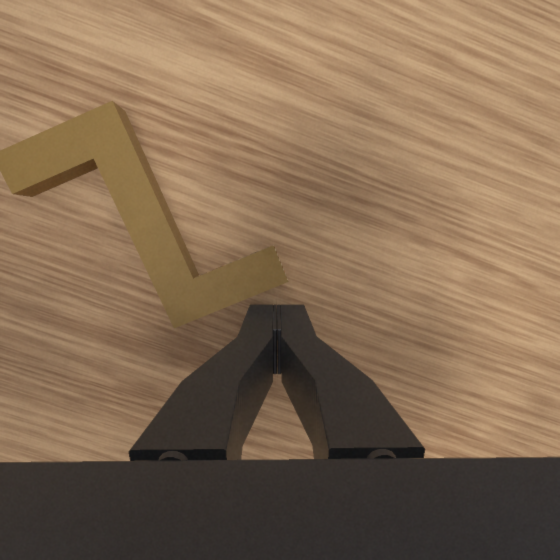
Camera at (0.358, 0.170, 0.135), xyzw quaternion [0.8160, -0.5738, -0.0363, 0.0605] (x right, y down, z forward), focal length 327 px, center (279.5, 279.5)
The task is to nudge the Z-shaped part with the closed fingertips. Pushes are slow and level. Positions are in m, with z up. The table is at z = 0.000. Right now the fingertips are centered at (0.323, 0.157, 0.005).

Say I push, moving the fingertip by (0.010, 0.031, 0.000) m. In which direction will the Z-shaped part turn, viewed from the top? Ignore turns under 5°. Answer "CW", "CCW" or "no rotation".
no rotation

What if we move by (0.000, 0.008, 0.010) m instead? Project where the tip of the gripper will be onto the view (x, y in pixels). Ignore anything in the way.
(256, 324)

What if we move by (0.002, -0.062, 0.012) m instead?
(431, 379)

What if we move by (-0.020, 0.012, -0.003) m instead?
(235, 357)

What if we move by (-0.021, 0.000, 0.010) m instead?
(258, 381)
